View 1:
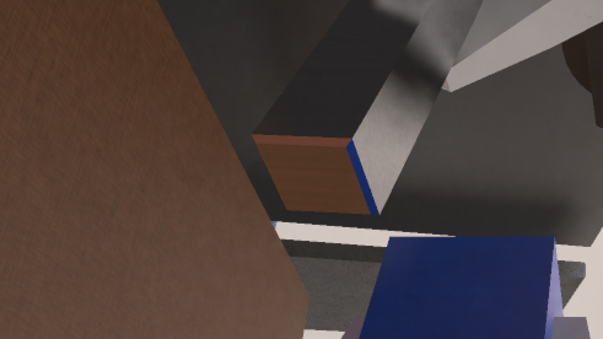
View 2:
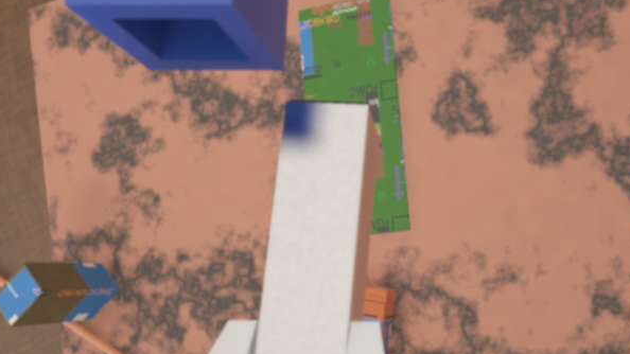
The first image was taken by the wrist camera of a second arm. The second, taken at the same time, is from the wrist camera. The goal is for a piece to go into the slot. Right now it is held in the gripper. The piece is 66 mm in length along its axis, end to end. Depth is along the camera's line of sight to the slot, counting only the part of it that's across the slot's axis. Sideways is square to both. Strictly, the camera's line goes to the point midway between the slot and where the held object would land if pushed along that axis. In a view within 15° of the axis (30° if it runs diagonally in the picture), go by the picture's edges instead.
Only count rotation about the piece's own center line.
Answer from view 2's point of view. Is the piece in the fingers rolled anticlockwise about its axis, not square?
yes
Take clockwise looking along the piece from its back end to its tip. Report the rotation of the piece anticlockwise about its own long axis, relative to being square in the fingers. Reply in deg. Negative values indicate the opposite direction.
2
